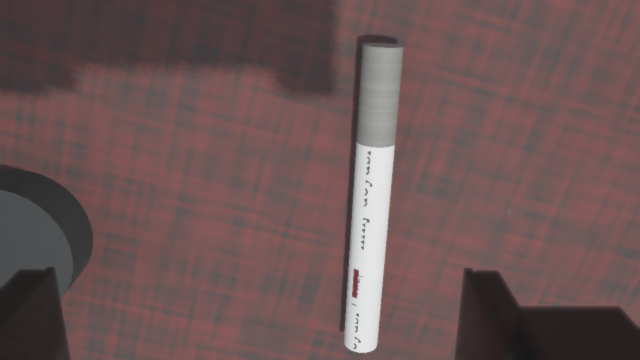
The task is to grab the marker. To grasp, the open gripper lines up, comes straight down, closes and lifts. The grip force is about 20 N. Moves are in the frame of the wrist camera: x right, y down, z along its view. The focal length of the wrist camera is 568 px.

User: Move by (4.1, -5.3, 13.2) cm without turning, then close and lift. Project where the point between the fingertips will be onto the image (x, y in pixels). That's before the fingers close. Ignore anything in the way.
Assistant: (392, 115)

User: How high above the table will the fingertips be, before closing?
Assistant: 0.4 cm

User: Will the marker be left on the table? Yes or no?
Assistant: No

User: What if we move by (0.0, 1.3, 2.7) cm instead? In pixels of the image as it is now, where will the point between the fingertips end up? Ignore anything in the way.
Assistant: (273, 347)

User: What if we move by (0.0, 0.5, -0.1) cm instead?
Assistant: (261, 344)

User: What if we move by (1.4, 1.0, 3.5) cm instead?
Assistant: (333, 325)

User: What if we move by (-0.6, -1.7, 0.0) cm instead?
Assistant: (230, 227)
